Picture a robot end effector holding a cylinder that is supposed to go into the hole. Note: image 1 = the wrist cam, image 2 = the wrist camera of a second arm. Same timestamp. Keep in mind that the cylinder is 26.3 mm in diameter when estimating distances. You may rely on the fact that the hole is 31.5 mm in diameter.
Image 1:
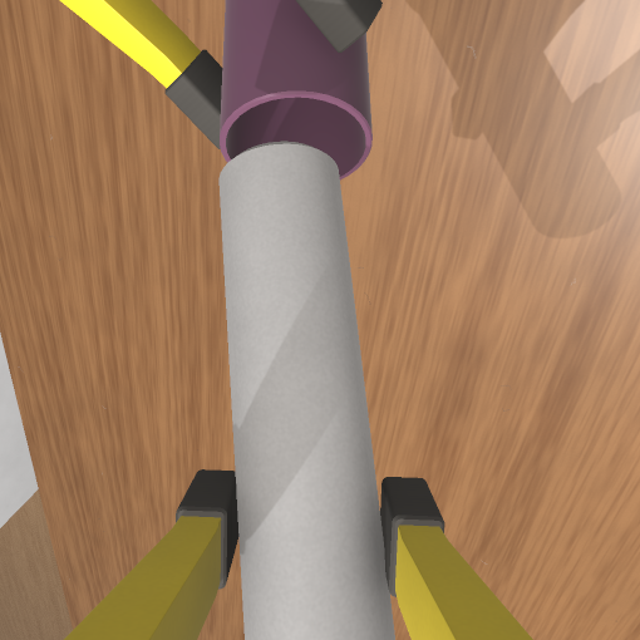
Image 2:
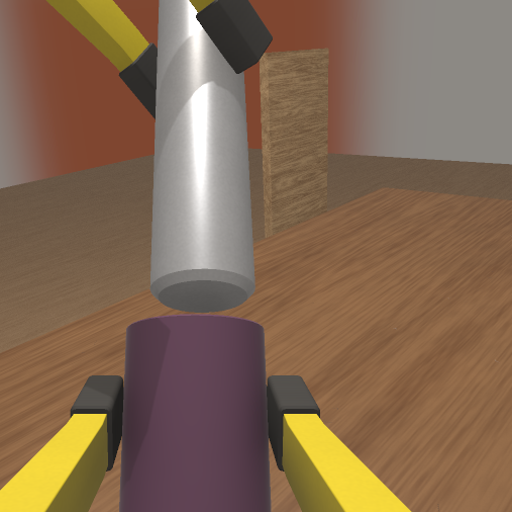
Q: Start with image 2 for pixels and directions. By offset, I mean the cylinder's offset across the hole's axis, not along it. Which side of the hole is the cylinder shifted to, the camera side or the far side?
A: The camera side, 4 mm.

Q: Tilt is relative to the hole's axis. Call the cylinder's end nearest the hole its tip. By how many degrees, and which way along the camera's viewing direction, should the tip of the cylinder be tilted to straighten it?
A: 6° away from the camera

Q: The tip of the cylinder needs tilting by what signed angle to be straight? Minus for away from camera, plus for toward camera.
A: -6°
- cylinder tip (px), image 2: (202,297)
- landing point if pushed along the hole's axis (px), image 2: (202,326)
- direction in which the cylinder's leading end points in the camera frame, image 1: [-0.08, -0.94, 0.32]
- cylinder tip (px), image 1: (278,171)
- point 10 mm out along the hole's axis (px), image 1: (296,183)
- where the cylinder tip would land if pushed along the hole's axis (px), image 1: (278,144)
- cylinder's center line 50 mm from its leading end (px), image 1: (297,392)
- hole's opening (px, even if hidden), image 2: (195,329)
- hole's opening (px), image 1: (295,146)
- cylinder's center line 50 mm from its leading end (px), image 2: (200,134)

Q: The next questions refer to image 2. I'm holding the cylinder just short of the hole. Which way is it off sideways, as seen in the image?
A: Right.
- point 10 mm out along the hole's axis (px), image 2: (195,291)
